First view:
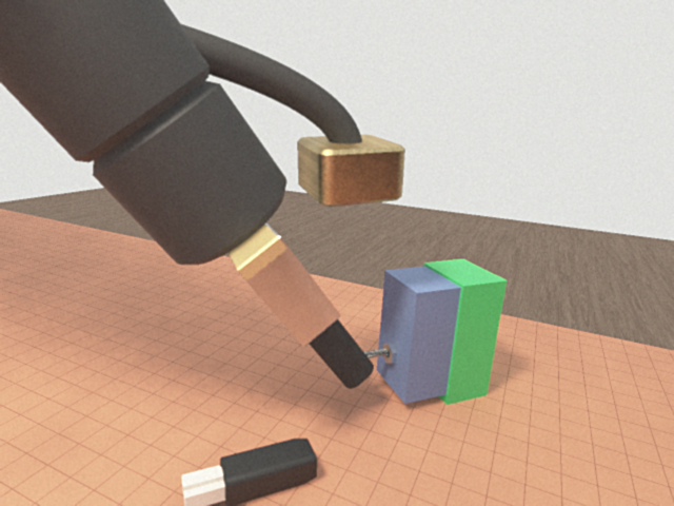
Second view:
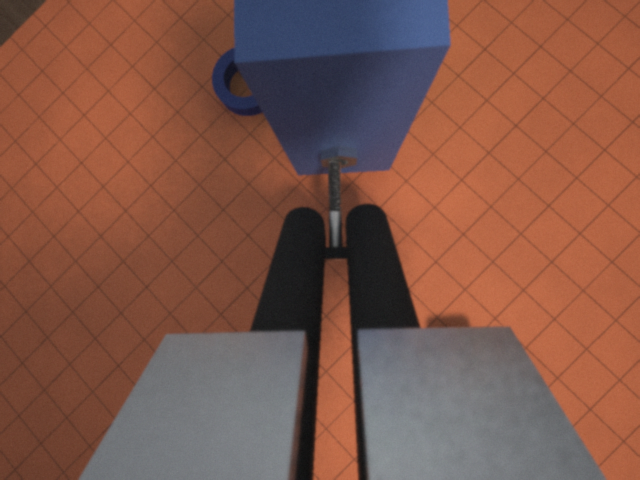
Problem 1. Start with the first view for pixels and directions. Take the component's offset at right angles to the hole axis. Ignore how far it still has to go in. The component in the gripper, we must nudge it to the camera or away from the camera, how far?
To the camera, 1.1 mm.
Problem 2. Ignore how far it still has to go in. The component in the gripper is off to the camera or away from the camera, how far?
Away from the camera, 1.1 mm.
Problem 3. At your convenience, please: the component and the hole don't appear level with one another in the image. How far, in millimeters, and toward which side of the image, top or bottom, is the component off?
Toward the top, 1.1 mm
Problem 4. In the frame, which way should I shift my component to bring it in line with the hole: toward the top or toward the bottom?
bottom
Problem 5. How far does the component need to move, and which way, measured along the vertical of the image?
1.1 mm toward the bottom
